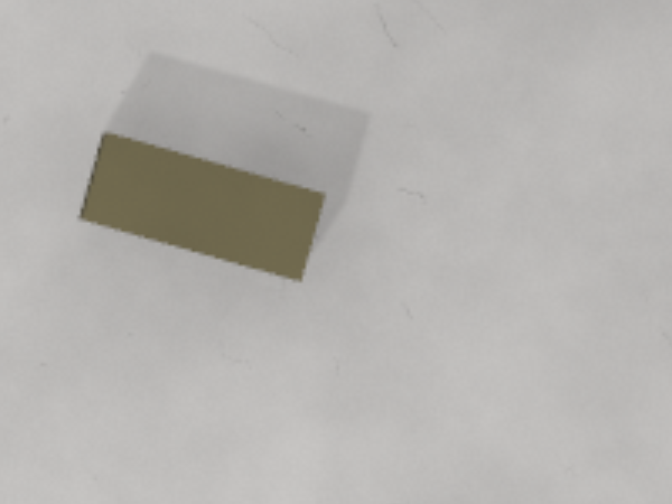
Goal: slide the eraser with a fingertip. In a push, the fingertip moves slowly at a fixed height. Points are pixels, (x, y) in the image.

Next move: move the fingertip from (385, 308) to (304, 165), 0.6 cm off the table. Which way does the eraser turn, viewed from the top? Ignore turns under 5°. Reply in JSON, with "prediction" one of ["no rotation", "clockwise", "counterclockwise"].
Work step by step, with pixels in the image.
In the image, it goes mostly up.
The center of mass is at (201, 206).
The push's line passes right of the center of mass.
Pushing up, right of the center of mass, turns it counterclockwise.
Answer: {"prediction": "counterclockwise"}
